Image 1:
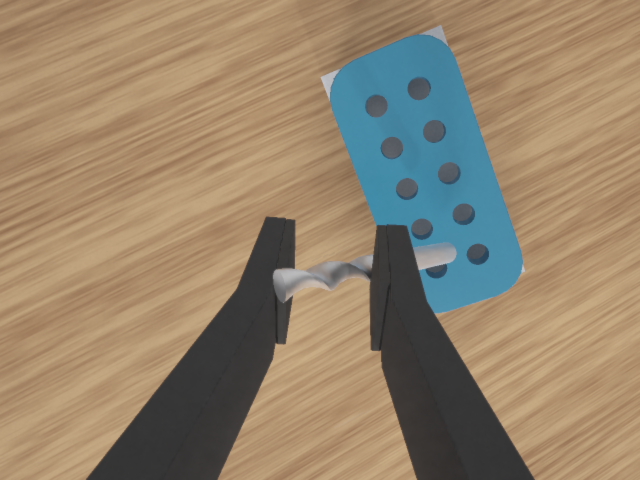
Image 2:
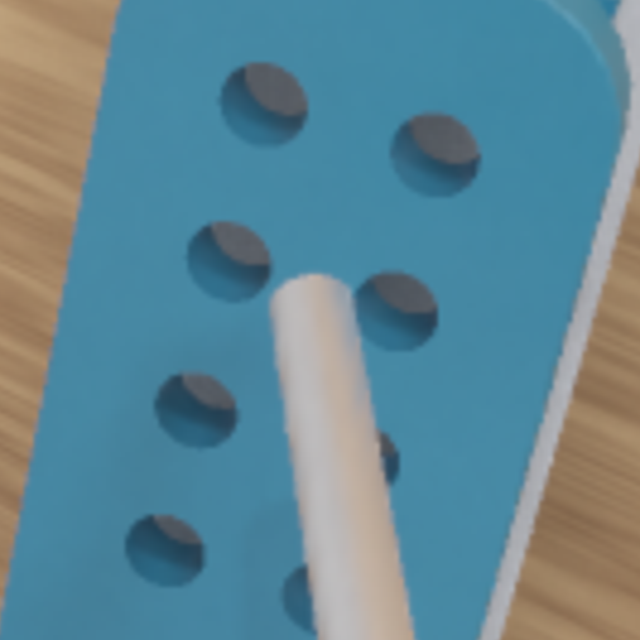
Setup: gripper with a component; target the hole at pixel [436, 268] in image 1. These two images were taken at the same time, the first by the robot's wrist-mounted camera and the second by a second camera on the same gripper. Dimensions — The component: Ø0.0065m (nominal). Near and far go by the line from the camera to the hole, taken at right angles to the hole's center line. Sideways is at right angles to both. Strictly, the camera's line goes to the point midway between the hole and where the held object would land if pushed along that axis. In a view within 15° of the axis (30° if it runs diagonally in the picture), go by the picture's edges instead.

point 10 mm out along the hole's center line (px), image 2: (410, 201)
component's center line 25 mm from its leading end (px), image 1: (410, 259)
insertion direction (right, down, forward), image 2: [0.20, -0.37, 0.91]
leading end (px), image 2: (310, 298)

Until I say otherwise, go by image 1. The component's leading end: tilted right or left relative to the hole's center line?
right

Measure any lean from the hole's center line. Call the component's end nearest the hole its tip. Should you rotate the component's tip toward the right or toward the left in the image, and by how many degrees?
Toward the left, 28°
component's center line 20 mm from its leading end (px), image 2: (343, 498)
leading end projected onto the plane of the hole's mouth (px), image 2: (352, 224)

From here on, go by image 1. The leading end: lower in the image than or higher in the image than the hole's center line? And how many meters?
0.009 m higher

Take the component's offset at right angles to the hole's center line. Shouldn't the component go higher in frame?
No
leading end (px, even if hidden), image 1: (447, 252)

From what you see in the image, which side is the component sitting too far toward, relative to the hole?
The right

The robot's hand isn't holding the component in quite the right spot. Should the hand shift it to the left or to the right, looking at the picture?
It should shift it to the left.
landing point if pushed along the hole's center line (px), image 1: (443, 241)
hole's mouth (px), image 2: (435, 155)

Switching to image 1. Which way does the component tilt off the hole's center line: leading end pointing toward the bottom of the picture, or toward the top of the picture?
down
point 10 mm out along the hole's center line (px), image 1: (438, 276)
